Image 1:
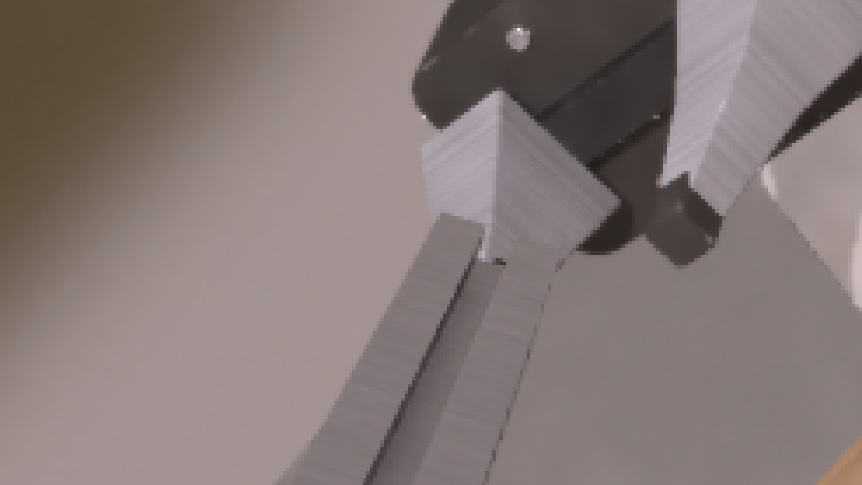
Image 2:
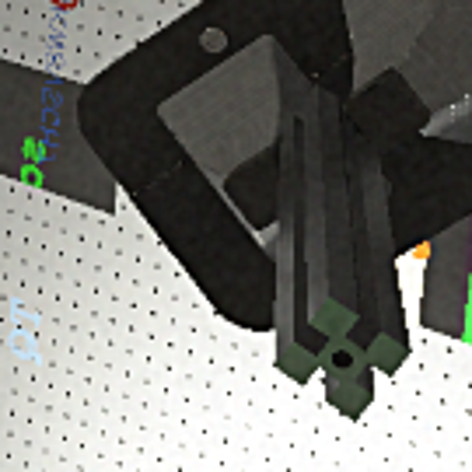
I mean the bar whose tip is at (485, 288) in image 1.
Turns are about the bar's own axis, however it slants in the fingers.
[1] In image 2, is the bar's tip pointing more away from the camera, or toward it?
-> Toward

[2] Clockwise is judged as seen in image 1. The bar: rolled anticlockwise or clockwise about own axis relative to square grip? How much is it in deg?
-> Clockwise, 19°

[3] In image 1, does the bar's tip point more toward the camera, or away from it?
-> Away

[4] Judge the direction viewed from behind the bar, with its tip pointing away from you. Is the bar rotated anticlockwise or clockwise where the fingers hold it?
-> Clockwise
